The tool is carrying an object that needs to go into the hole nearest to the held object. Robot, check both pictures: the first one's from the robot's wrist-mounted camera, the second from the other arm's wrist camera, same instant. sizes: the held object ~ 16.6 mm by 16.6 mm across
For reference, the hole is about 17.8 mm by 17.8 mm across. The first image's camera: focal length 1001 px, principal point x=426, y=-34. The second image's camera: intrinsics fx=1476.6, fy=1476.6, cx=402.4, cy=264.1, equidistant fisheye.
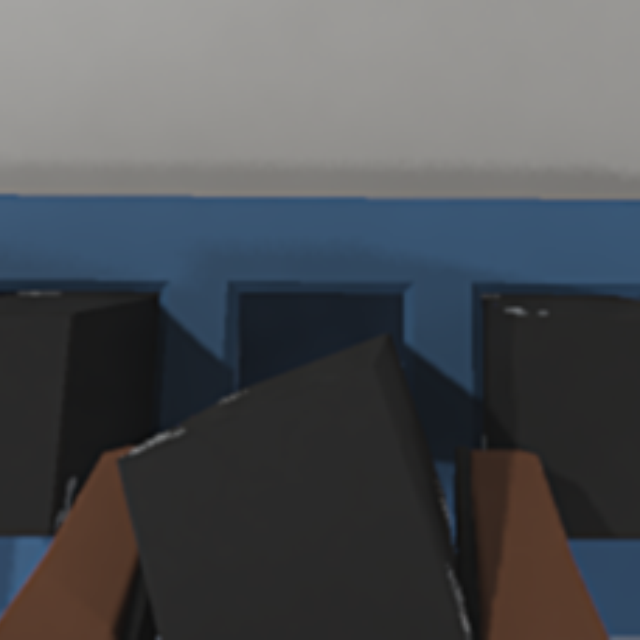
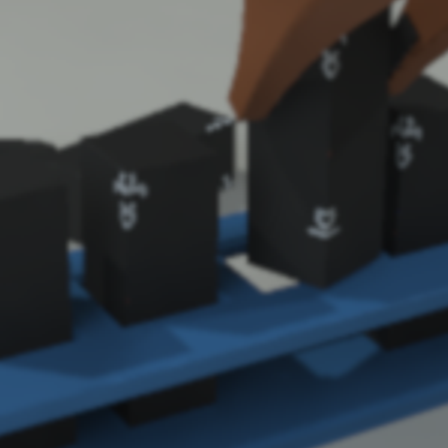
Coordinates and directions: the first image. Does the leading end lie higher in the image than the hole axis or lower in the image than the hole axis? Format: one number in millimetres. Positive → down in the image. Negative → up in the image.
+6
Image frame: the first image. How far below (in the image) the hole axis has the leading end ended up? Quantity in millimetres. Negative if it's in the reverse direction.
+6
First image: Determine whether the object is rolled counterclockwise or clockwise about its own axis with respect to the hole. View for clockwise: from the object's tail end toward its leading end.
counterclockwise
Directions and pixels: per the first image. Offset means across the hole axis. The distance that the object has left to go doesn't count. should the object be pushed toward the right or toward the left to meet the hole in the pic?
toward the left
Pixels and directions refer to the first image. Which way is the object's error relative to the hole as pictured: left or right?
Right
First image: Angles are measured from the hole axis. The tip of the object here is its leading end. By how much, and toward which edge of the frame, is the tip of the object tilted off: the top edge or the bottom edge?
2° toward the bottom edge
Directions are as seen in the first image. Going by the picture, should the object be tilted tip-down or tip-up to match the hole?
tip-up
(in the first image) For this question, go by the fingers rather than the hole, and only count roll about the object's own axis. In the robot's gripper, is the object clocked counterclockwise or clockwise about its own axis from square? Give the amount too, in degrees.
21° counterclockwise
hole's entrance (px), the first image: x=317, y=382
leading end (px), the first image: x=341, y=442
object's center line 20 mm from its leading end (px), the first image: x=325, y=475
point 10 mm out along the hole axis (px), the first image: x=308, y=395
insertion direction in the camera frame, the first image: [-0.02, 0.27, 0.96]
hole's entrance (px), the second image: x=283, y=254
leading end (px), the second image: x=313, y=261
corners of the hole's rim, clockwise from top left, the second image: x=213, y=245, x=298, y=224, x=354, y=264, x=266, y=287
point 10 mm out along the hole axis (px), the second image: x=285, y=202
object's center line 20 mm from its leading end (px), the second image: x=316, y=153
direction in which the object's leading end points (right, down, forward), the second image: [-0.05, 0.90, 0.42]
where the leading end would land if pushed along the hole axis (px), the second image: x=313, y=264
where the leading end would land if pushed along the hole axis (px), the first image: x=341, y=441
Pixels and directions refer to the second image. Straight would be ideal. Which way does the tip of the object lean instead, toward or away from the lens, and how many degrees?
Toward the lens, 2°
